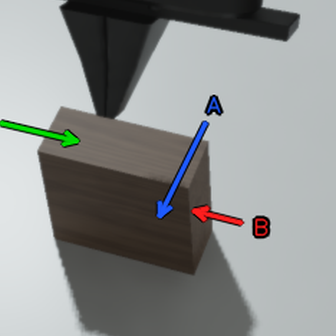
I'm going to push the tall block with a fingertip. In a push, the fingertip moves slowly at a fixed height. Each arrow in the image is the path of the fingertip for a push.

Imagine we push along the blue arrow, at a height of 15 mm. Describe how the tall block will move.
It slides, and turns clockwise by about 20° (seen from above).
